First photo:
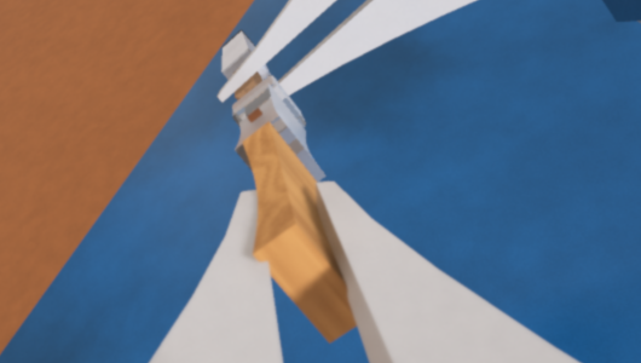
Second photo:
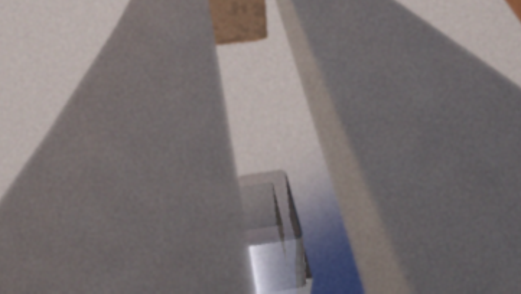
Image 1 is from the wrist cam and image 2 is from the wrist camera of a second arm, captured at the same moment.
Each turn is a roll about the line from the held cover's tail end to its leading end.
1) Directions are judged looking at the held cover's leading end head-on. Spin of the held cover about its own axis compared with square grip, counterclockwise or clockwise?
Clockwise

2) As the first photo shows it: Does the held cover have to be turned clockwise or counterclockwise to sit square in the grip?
Clockwise

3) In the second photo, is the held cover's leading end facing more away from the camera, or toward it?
Toward

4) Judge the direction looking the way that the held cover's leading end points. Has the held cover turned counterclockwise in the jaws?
Yes
